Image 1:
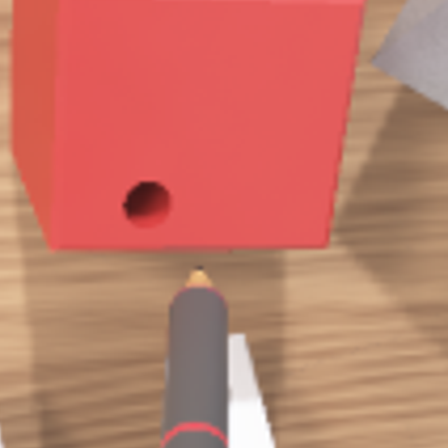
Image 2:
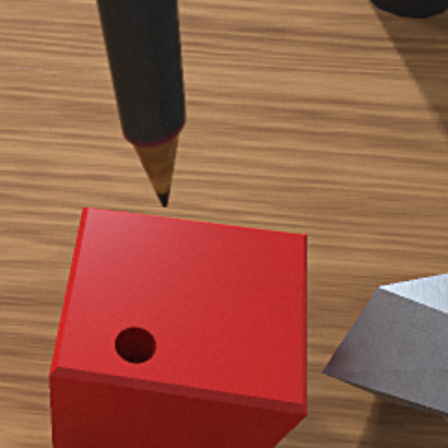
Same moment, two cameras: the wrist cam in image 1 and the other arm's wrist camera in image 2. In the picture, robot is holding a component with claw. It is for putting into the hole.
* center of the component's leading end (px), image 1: (199,268)
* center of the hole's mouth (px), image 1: (147,204)
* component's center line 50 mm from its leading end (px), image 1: (195,421)
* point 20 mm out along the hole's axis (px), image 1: (171,243)
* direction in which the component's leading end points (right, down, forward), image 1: [0.04, -0.55, 0.84]
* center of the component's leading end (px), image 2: (164,205)
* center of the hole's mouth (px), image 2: (135,344)
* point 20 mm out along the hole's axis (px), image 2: (147,295)
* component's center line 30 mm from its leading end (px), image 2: (140,30)
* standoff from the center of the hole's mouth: 40.8 mm
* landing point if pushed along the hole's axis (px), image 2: (135,331)
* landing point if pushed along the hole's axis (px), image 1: (147,186)
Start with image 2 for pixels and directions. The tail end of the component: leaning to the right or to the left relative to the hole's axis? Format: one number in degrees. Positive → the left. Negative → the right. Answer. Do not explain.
14
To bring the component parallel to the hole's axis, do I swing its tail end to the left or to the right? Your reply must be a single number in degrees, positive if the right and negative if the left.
14
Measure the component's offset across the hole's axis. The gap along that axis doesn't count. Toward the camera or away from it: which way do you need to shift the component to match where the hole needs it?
Toward
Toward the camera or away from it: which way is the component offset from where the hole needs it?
Away
